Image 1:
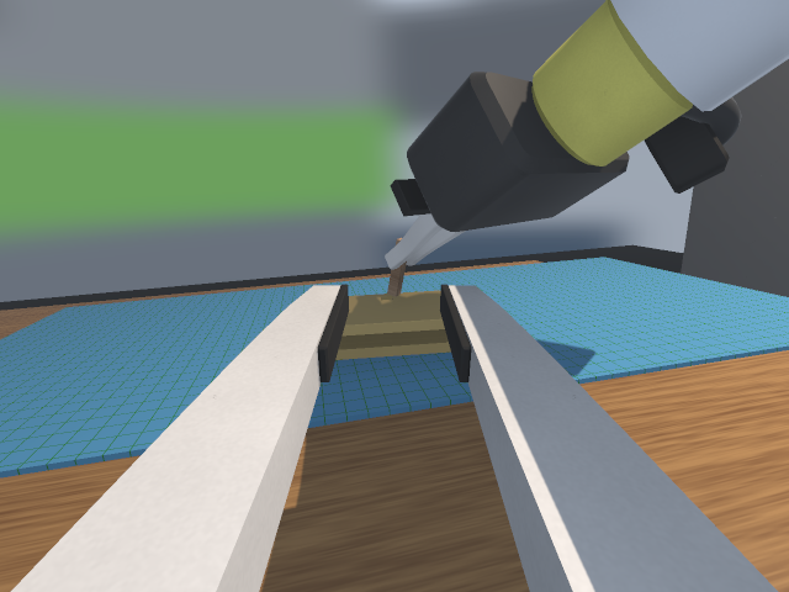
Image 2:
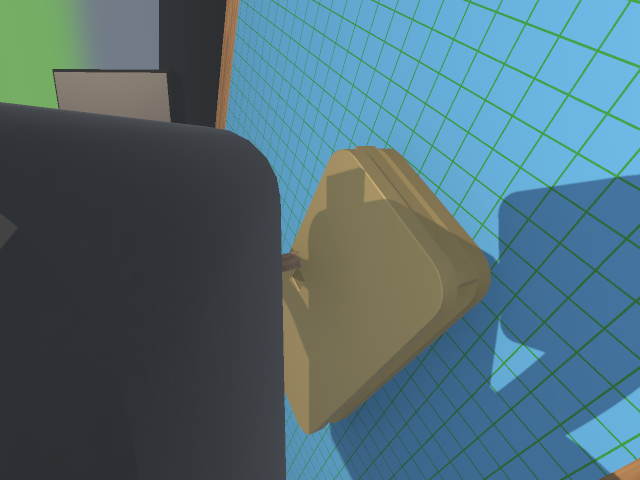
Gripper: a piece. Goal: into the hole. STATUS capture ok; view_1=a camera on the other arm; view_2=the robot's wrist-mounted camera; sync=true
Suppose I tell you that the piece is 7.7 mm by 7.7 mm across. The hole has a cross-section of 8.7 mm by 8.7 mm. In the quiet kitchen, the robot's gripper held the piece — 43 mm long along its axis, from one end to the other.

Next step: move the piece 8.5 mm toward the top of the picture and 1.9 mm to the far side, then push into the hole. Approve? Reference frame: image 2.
No. That move goes the wrong way. Swing the piece's tail end 2° toward the top of the picture and 15° to the far side, pivoting on its tip. Turn it 33° counterclockwise, as seen from its tail end. Move the piece 8.5 mm toward the bottom of the picture and 1.9 mm to the far side. Then slide it straight in.
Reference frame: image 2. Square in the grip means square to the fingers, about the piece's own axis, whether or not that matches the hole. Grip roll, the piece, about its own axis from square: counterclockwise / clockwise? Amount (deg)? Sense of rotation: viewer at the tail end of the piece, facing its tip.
Hard to tell from this view: somewhere between 16° counterclockwise and 44° counterclockwise. I'd look again from closer, or from another side.
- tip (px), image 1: [393, 293]
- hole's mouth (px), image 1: [386, 298]
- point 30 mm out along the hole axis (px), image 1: [384, 258]
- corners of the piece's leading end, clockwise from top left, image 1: [387, 293], [392, 290], [400, 294], [395, 296]
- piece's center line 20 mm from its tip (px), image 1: [398, 269]
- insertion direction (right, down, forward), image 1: [0.05, 0.96, 0.26]
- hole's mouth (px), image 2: [297, 278]
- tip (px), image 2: [293, 260]
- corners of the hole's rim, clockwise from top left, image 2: [296, 265], [304, 280], [298, 290], [291, 276]
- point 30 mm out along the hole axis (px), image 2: [236, 291]
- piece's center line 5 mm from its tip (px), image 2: [285, 262]
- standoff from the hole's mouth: 1.3 mm
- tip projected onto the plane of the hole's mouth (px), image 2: [296, 260]
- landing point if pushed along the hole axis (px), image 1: [393, 295]
